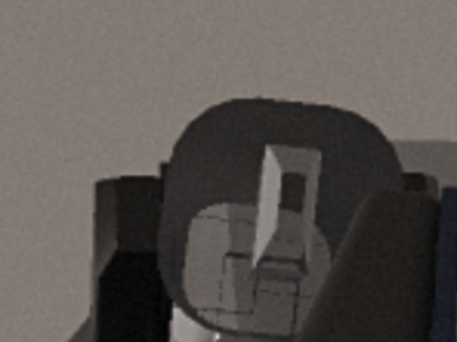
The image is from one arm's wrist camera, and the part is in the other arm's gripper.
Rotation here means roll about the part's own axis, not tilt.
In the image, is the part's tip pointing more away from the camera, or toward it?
Toward
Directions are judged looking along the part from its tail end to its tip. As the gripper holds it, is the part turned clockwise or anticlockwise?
Anticlockwise
